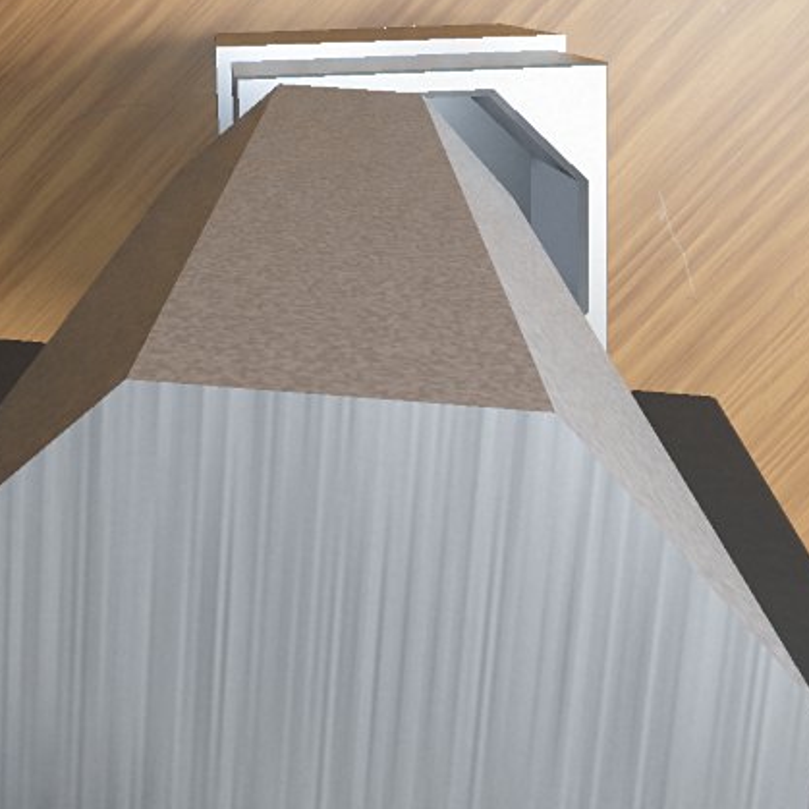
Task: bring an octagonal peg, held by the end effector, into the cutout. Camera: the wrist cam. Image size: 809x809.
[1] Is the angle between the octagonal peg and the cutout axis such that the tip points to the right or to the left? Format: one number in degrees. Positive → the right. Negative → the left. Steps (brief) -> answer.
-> Tip at (338, 253)
50 mm back along its center line: (326, 487)
If it were straight, that would be at (434, 461)
The difference has a component of 106.6 px to the left
At about 14.88 px/mm, that's 106.6 / 14.88 = 7.2 mm
Its back end leans asin(7.2 / 50) = 8° that way, so its tip points to the right
Answer: 8

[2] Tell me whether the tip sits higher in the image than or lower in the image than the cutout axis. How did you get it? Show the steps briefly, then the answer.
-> Tip at (338, 253), cutout at (428, 255)
Gap along the axis ≈ 7.1 mm
Pushed straight in, it lands at (331, 237)
Its miss has a component of 20.5 px toward the top of the picture
Scale that way ≈ 7.96 px/mm
Offset = 20.5 / 7.96 = 2.6 mm
Answer: higher

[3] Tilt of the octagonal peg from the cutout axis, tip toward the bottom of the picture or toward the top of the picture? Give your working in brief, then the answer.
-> Tip at (338, 253)
50 mm back along its center line: (326, 487)
If it were straight, that would be at (434, 461)
The difference has a component of 24.4 px toward the bottom of the picture
At about 14.4 px/mm, that's 24.4 / 14.4 = 1.7 mm
Its back end leans asin(1.7 / 50) = 2° that way, so its tip points toward the top of the picture
Answer: up

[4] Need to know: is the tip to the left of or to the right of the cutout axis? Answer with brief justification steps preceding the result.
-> Tip at (338, 253), cutout at (428, 255)
Gap along the axis ≈ 7.1 mm
Pushed straight in, it lands at (331, 237)
Its miss has a component of 97.8 px to the left
Scale that way ≈ 8.04 px/mm
Offset = 97.8 / 8.04 = 12.2 mm
Answer: left
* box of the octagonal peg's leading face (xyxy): [169, 84, 511, 415]
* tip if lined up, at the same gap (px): (441, 272)
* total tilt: 8 deg
